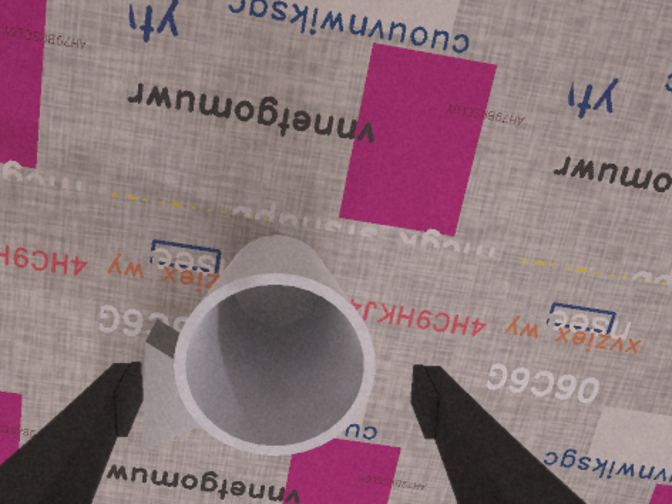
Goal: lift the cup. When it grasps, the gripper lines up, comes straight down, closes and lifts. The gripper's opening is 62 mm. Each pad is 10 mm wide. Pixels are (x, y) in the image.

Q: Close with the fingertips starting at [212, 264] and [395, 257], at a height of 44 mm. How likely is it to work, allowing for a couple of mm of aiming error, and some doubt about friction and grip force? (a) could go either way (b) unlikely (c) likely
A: b
